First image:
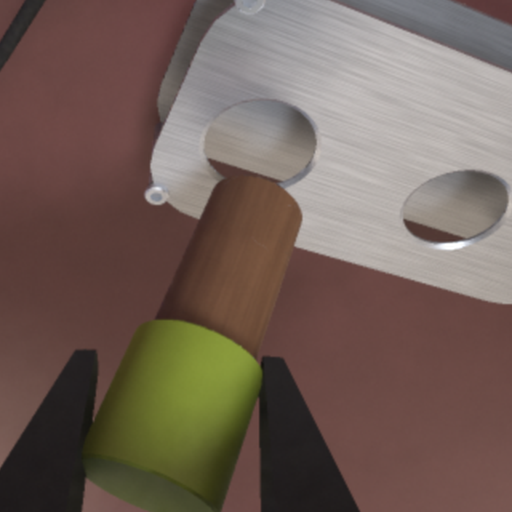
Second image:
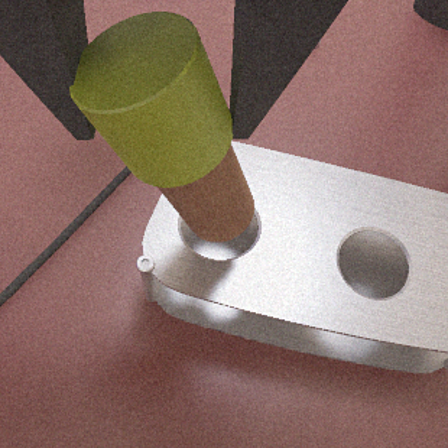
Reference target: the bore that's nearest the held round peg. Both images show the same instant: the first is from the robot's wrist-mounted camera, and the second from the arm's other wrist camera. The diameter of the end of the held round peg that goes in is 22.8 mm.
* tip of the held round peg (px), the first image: [258, 202]
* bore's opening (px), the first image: [260, 148]
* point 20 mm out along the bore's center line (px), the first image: [263, 204]
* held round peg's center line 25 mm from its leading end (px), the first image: [225, 286]
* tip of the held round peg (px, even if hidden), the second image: [221, 212]
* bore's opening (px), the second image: [219, 223]
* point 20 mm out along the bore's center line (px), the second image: [223, 190]
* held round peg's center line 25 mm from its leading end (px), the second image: [199, 174]
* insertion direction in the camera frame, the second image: [0.00, 0.67, 0.74]
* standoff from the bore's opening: 14.5 mm
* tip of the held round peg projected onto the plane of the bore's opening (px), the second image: [219, 235]
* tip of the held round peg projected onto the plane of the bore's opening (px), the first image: [256, 163]
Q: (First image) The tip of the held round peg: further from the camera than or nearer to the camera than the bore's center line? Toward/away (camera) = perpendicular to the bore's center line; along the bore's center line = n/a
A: further
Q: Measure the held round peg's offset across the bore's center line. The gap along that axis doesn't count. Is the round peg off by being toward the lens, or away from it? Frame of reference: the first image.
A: Away from the lens, 4.7 mm.
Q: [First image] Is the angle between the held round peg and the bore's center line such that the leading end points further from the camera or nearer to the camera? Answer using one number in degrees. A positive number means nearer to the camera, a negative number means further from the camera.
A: 5
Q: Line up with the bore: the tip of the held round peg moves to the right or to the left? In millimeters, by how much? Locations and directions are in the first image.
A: 1.2 mm right
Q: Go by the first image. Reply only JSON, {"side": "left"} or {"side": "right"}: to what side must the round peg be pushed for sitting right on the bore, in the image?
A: {"side": "right"}
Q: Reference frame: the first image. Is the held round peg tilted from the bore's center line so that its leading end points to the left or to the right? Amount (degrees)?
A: 19° right
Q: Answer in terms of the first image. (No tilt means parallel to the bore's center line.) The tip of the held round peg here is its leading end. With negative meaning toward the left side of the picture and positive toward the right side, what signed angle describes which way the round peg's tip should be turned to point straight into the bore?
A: -19°
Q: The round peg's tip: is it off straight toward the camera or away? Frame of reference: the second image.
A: Away, by 11°.
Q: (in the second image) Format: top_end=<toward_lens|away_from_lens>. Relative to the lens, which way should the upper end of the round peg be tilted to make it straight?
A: top_end=away_from_lens
